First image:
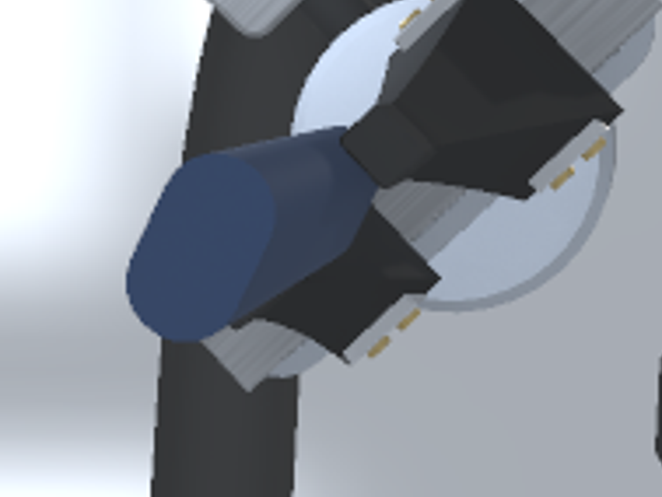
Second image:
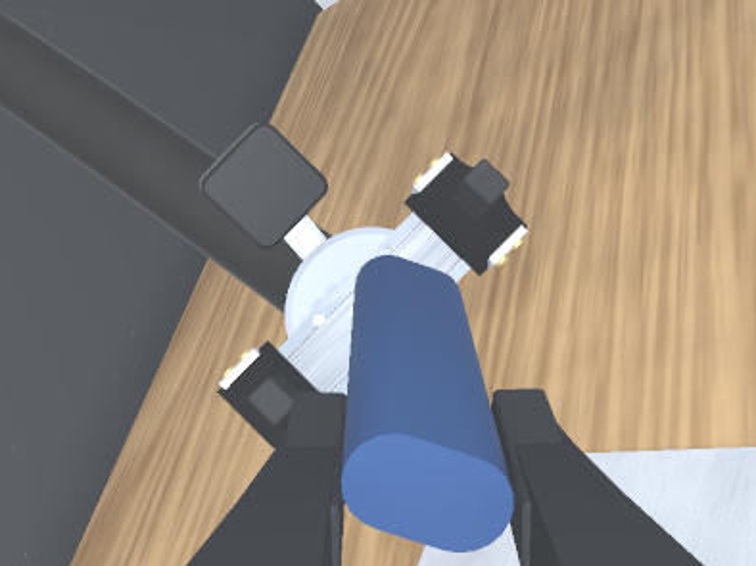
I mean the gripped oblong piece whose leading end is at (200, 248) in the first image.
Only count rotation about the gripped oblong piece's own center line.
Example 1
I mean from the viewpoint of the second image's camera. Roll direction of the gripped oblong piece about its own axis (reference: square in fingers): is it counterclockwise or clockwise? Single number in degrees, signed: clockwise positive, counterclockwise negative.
21

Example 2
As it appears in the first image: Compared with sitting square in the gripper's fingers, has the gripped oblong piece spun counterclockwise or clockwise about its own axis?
Counterclockwise

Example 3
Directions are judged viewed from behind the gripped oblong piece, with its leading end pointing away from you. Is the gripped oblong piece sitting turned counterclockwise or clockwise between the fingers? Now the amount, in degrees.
21 deg clockwise
